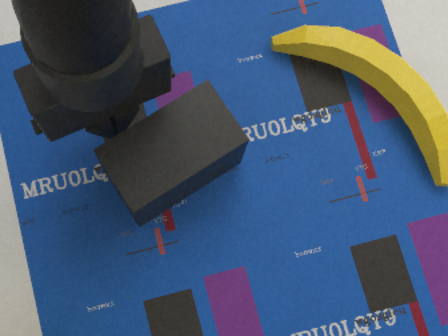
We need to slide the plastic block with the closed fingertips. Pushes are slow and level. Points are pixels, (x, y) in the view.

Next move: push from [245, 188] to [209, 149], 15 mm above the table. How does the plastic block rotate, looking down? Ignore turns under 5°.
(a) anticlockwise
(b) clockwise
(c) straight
a
